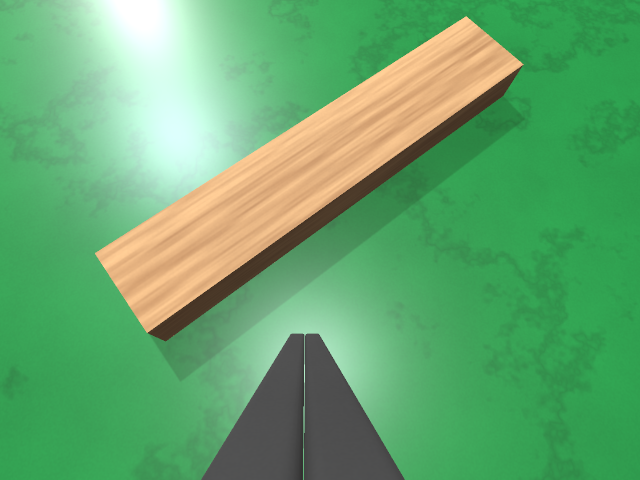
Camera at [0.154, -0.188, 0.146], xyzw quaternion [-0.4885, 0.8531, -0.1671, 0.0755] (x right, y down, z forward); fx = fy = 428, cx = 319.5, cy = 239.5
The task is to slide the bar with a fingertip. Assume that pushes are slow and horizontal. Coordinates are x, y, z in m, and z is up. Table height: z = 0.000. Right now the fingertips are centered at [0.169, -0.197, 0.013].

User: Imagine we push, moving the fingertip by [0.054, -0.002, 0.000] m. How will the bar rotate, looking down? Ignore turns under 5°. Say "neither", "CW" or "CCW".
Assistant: CW

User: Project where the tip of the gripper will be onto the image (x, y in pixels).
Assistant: [230, 201]

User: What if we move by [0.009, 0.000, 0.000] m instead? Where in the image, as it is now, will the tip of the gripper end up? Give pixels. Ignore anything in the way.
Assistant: [290, 318]

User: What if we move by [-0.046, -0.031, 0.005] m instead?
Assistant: [486, 428]

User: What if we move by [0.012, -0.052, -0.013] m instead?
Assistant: [411, 244]
